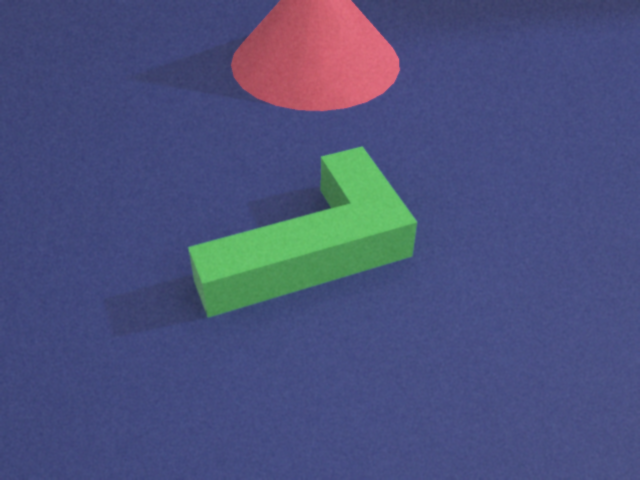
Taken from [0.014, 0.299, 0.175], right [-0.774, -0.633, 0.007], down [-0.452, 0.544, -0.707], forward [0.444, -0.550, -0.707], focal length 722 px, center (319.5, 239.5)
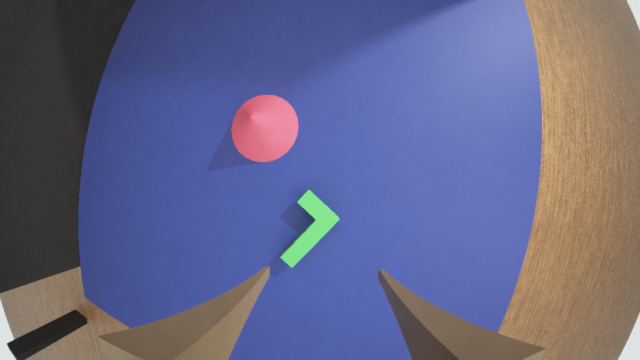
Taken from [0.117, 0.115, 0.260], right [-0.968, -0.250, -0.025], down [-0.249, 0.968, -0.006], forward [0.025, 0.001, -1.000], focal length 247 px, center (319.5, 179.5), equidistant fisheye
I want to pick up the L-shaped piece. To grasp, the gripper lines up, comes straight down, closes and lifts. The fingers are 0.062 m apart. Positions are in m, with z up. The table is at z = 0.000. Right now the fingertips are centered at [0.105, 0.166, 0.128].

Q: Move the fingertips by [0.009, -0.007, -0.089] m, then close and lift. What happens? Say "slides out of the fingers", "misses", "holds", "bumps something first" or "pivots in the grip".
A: misses

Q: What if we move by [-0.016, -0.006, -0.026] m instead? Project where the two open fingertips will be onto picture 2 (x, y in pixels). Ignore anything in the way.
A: [303, 255] and [394, 255]

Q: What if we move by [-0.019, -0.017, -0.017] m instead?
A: [311, 246] and [408, 245]

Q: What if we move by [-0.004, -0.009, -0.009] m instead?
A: [282, 254] and [386, 256]

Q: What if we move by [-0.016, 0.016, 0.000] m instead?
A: [290, 302] and [394, 302]

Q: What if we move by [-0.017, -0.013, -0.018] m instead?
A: [306, 249] and [403, 249]

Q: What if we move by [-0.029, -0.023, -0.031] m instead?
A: [327, 235] and [416, 235]

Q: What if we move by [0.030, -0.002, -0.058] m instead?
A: [250, 232] and [327, 236]

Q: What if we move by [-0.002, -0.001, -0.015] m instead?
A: [277, 261] and [376, 263]
